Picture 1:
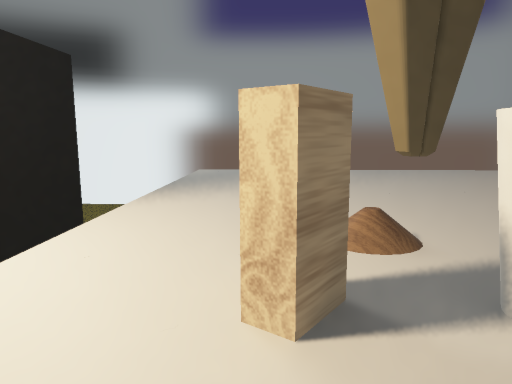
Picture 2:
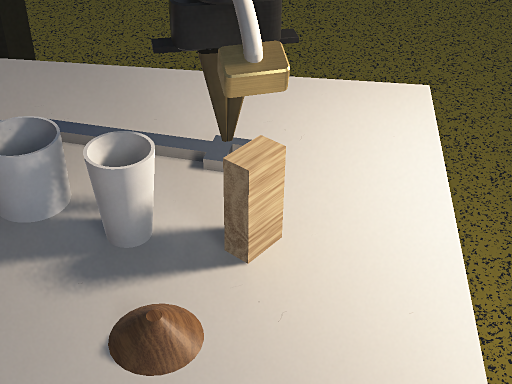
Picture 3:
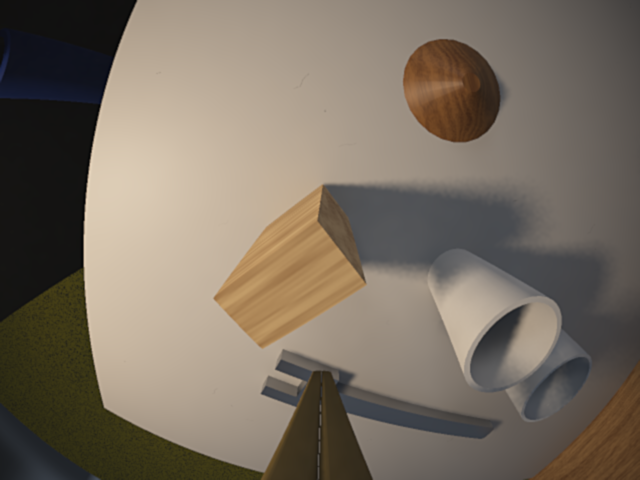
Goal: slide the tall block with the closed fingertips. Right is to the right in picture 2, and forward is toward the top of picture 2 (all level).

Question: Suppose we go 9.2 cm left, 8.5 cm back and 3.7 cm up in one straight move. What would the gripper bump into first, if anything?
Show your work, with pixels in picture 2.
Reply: Path of the gripper's tip: [227, 140] to [117, 154]
Height above the table: 8.2 cm to 11.9 cm
Nothing is in the way.
Answer: Nothing
